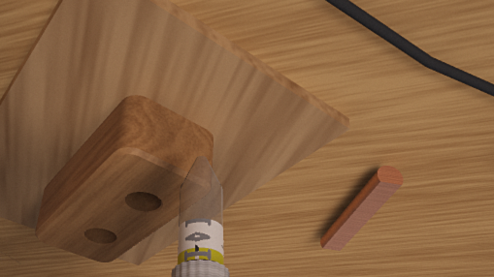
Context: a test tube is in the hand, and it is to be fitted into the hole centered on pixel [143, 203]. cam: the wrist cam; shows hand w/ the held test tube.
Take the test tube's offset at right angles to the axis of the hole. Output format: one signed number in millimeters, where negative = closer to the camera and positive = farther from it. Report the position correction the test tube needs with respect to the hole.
35.8
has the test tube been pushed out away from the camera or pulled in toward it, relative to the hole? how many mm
pulled in toward the camera, 35.8 mm
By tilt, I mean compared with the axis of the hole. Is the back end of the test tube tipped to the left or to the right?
right
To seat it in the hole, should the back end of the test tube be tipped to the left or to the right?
left
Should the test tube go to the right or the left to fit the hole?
It should go to the left.
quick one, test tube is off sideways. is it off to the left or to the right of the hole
to the right
